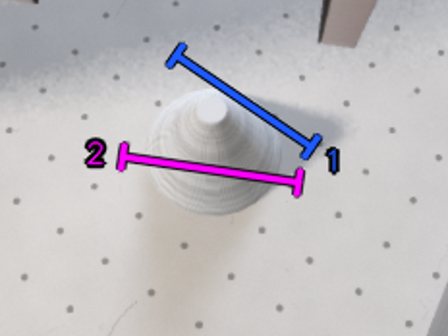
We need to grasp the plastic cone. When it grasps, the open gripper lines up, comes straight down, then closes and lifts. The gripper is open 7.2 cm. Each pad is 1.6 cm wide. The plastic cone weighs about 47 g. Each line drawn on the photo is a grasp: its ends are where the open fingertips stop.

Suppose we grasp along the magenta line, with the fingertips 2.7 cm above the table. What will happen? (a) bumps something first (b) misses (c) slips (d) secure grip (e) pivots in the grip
c
